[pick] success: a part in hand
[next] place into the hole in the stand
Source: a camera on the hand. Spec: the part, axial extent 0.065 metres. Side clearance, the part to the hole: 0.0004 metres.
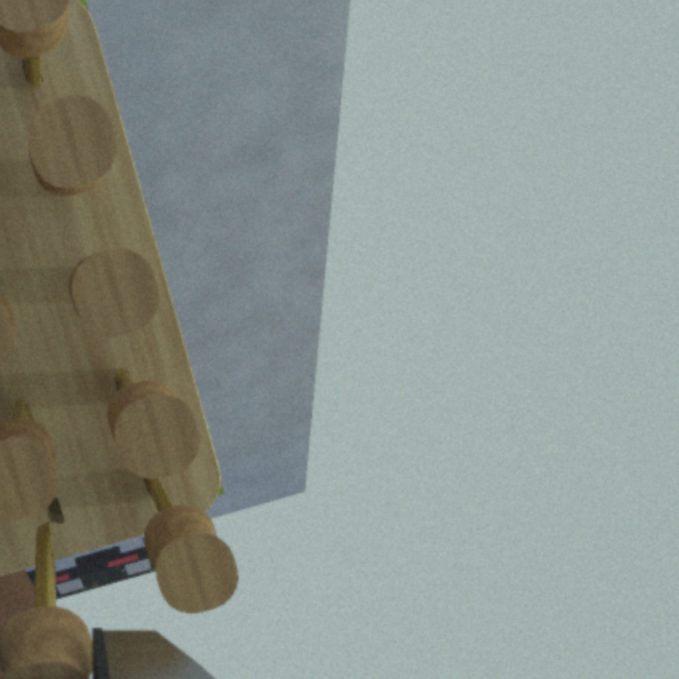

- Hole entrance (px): (54, 511)
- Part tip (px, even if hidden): (45, 534)
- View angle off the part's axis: 19°
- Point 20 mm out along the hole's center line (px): (55, 541)
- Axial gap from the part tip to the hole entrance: 27.3 mm
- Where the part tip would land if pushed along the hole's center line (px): (45, 495)

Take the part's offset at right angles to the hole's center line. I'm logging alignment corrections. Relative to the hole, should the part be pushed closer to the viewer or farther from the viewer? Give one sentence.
It should be pushed farther from the viewer.
